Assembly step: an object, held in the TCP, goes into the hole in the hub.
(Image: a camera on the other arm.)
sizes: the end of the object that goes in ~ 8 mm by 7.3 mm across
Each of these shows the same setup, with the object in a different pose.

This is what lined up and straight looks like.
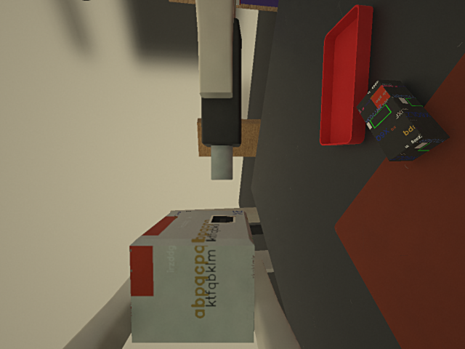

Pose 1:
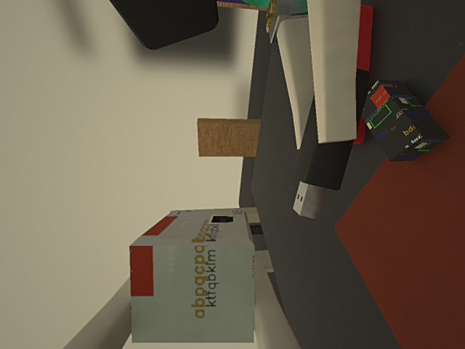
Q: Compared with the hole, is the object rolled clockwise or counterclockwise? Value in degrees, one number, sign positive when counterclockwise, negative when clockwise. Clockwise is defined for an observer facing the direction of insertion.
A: 0.0
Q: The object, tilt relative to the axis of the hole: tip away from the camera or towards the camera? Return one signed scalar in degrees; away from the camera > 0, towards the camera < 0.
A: 1.2
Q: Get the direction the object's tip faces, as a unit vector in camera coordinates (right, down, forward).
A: [-0.22, 0.97, 0.10]

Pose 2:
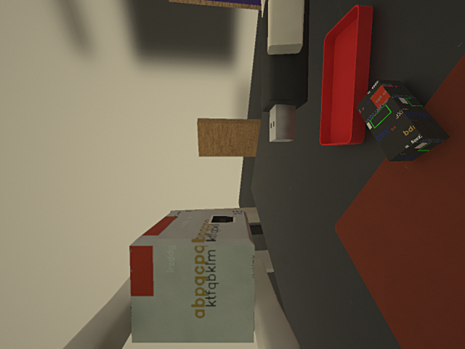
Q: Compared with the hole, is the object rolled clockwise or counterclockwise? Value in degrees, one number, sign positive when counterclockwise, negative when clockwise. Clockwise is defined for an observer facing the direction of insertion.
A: 3.8
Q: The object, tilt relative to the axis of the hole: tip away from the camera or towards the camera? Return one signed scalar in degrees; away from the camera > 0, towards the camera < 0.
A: 0.0
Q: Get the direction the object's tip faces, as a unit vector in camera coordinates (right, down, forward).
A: [0.00, 1.00, 0.05]

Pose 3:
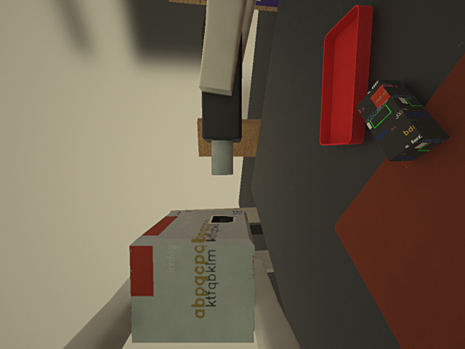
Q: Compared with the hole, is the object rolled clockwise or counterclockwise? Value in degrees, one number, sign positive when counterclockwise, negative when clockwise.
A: 0.0
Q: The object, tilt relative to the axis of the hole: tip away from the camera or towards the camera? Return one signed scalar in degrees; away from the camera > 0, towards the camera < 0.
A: 0.0
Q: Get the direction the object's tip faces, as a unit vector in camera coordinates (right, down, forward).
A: [0.00, 1.00, 0.04]

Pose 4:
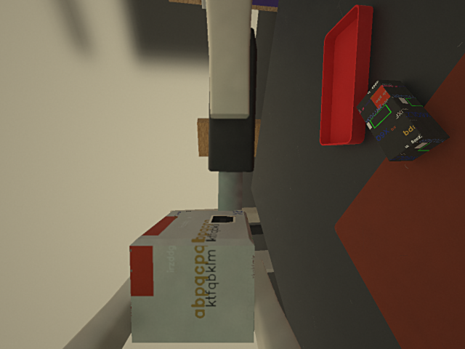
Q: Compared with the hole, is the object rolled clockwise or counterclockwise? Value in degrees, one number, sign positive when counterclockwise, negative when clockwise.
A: 4.0
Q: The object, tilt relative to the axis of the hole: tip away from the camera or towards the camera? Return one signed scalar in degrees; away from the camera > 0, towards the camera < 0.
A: 0.6
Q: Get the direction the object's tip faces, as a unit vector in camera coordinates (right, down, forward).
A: [-0.02, 1.00, 0.05]

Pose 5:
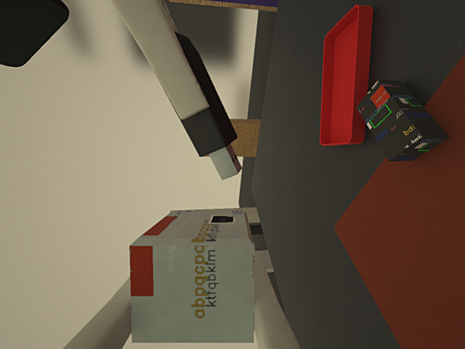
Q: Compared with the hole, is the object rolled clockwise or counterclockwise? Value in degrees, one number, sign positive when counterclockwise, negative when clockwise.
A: -23.4
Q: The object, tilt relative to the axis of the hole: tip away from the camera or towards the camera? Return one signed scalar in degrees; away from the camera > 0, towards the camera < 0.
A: 11.5
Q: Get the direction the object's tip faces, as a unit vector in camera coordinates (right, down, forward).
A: [0.43, 0.87, 0.23]

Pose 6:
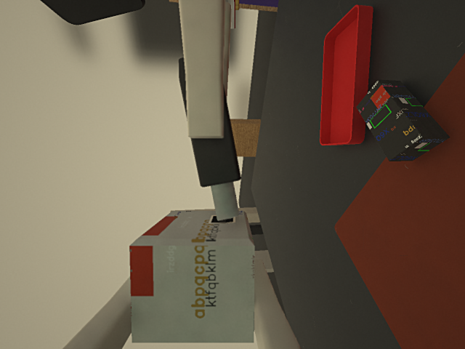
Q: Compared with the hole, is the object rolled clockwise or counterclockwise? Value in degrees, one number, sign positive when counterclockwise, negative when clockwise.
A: -0.7
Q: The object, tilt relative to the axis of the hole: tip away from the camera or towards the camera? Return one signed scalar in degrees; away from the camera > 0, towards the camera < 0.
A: 0.2
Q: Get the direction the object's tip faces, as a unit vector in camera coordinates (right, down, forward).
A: [0.19, 0.98, 0.06]
